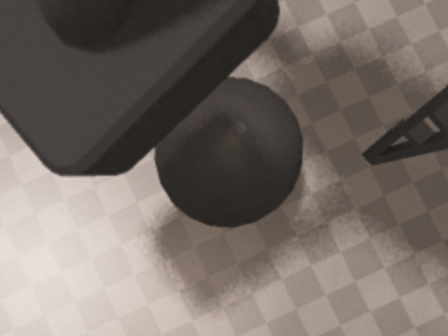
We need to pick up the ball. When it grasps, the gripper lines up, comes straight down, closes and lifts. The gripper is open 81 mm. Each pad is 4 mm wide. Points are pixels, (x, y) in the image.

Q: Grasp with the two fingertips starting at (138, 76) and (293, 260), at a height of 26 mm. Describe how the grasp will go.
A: It's held firmly, and lifts cleanly.
